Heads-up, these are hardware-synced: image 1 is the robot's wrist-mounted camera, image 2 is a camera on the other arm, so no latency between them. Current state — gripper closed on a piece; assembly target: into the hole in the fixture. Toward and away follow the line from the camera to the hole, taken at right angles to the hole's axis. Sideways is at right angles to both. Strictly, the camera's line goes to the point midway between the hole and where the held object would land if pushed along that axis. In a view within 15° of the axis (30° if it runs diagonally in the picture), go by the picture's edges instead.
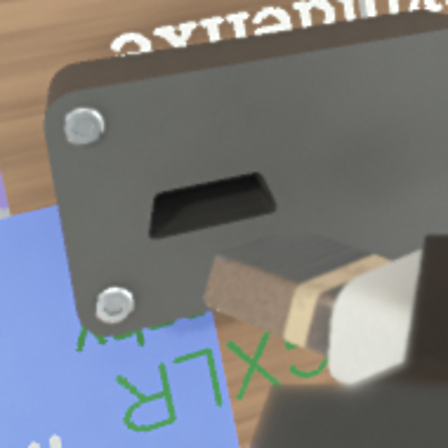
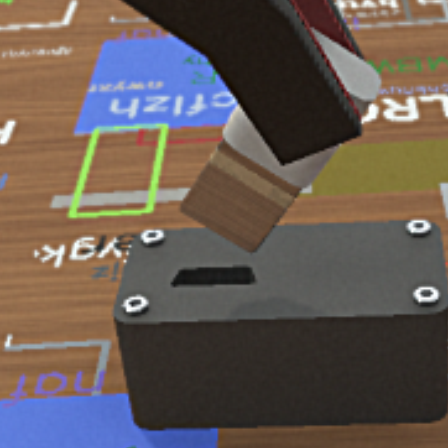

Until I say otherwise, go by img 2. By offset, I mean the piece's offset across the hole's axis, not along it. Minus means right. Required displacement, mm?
2.6 mm
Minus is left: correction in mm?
-2.6 mm
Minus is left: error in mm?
2.6 mm
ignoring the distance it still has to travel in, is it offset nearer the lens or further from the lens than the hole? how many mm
nearer the lens, 5.3 mm
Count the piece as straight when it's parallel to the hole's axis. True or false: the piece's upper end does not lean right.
false
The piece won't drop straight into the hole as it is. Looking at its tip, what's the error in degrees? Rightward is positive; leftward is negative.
-30.9°
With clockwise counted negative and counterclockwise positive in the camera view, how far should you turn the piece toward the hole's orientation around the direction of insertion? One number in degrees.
+9.7°
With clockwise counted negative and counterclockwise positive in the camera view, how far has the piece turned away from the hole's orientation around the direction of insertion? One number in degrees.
-9.7°
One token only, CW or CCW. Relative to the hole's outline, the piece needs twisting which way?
CCW
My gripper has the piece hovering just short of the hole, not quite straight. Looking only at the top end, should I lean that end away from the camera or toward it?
Away from the camera.
